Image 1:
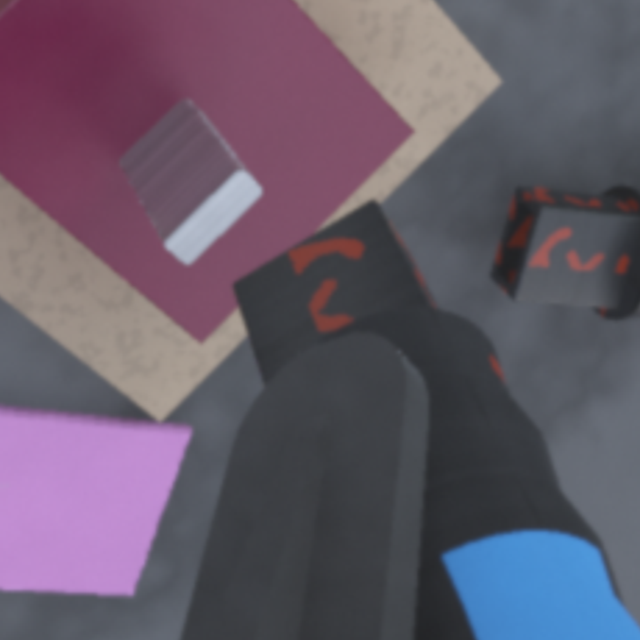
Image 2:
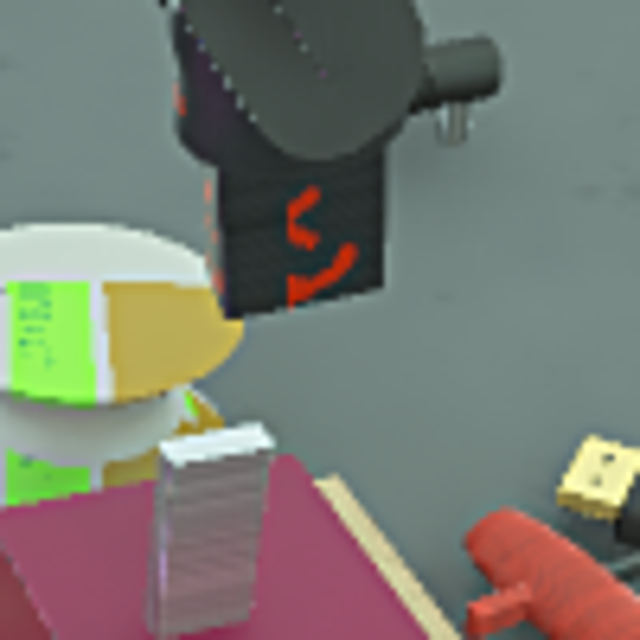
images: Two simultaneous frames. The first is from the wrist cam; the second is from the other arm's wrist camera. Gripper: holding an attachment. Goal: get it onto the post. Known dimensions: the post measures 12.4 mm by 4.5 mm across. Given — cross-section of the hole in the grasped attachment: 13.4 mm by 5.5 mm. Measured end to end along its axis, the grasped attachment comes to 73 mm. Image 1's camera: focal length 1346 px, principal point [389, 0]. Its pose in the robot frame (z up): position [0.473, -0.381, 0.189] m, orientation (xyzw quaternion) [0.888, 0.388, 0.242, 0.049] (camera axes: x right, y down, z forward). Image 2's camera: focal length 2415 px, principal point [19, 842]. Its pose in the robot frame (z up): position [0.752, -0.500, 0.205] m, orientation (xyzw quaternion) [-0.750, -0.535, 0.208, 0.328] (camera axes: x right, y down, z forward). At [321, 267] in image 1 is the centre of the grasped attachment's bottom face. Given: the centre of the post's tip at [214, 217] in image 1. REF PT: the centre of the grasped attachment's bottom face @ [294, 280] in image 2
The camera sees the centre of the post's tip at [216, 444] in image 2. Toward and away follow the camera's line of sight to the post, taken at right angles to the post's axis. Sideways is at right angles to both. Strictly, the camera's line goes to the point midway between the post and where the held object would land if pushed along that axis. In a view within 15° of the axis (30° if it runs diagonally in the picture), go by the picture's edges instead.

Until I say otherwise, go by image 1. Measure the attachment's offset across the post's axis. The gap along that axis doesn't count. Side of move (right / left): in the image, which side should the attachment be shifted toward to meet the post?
Left

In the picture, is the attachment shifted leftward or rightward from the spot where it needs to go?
It's shifted rightward.

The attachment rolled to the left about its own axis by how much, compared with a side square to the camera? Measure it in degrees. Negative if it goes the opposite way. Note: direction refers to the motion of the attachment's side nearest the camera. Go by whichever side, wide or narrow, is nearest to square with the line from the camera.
10

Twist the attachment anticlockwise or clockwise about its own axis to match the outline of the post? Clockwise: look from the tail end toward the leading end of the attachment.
Anticlockwise

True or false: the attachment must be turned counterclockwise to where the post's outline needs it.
True

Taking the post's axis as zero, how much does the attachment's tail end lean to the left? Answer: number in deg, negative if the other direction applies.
9

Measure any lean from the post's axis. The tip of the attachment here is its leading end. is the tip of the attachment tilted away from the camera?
no

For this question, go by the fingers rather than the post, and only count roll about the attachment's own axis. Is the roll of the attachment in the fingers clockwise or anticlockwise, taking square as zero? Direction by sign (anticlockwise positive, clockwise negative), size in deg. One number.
-8

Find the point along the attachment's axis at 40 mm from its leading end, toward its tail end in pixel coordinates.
[451, 576]

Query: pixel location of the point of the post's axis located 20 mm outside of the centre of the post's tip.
[267, 297]

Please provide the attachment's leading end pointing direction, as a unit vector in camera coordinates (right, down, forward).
[-0.30, -0.44, 0.85]

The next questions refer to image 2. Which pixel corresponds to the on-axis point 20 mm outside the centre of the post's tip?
[234, 286]

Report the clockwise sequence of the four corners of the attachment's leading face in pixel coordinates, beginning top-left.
[204, 269], [362, 237], [386, 291], [225, 324]

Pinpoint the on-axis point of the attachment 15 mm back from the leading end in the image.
[292, 160]

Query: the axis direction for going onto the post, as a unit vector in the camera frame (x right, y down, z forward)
[-0.04, 0.72, 0.70]

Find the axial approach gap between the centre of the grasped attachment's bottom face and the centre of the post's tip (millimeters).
21 mm

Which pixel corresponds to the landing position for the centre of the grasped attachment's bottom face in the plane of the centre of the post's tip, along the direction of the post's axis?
[272, 443]

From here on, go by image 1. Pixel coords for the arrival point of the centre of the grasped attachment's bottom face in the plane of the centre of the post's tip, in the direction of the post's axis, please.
[260, 188]

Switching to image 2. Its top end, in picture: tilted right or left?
left

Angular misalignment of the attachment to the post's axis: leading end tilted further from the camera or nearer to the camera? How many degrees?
Further, 8°

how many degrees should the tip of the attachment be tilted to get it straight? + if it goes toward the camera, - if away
+8°

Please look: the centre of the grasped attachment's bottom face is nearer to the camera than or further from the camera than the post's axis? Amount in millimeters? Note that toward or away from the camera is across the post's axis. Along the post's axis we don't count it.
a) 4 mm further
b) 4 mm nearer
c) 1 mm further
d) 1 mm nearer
c

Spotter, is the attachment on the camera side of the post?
No
